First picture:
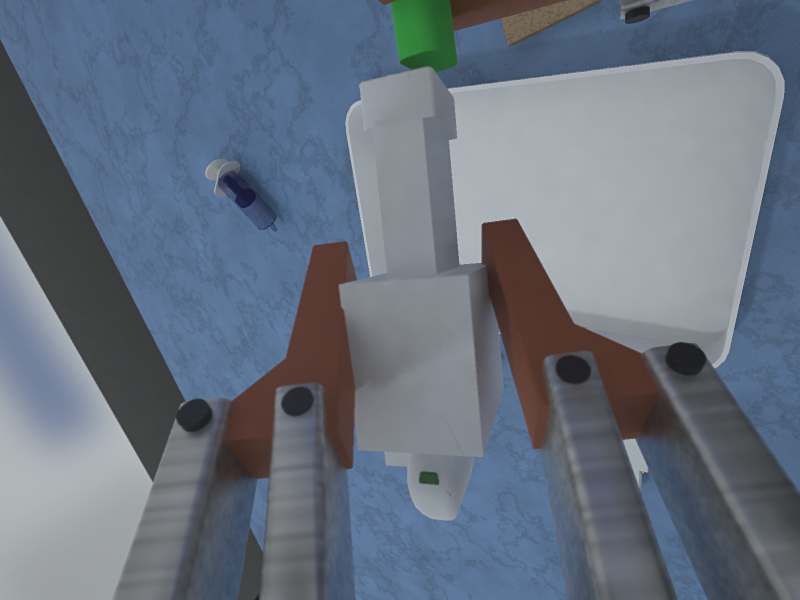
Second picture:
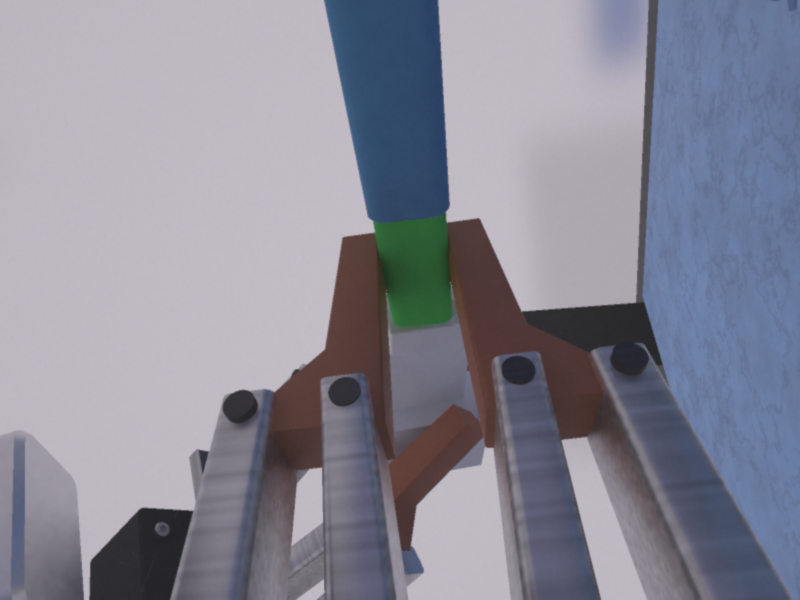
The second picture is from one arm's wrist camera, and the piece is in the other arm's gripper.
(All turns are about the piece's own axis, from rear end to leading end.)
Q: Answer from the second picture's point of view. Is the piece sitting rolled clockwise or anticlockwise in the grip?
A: clockwise

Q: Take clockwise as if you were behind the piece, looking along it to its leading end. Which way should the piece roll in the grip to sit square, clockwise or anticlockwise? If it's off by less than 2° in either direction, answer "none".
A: clockwise

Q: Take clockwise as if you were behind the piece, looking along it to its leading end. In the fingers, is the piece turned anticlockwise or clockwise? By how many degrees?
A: 16° anticlockwise

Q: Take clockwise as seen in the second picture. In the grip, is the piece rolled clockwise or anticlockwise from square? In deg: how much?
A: 16° clockwise
